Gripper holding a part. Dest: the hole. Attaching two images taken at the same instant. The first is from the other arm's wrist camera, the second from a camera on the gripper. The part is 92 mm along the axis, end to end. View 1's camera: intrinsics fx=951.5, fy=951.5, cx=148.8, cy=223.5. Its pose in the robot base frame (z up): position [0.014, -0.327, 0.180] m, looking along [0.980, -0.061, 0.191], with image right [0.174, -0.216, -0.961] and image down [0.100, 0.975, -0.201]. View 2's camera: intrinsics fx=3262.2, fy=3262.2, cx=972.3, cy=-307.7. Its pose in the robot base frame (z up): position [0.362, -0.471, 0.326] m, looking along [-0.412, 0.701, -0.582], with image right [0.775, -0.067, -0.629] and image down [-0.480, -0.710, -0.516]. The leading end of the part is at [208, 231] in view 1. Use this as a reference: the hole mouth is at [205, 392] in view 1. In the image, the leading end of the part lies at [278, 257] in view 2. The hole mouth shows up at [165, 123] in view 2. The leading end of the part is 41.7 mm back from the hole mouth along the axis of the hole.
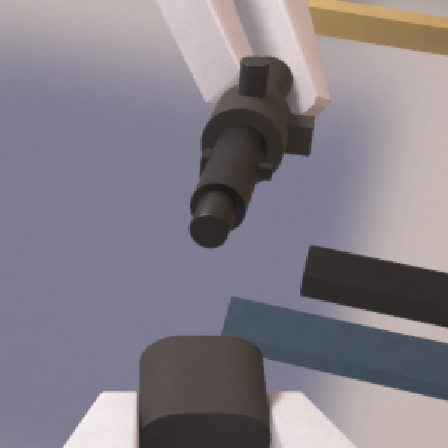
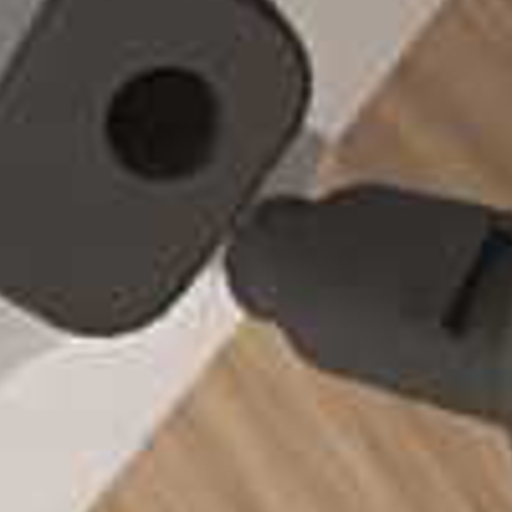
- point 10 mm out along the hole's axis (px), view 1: [203, 347]
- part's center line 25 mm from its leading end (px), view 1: [228, 180]
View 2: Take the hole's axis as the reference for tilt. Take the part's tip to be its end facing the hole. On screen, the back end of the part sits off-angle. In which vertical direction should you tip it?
Down
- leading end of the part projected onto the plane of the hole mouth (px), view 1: [218, 397]
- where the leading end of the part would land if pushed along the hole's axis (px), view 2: [202, 123]
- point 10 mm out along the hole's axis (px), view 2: [180, 152]
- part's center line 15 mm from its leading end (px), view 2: [394, 287]
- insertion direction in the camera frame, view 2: [-0.34, -0.10, 0.93]
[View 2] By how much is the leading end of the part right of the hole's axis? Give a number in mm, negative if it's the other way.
2.9
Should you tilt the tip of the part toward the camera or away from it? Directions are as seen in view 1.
away
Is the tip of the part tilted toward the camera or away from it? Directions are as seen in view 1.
toward
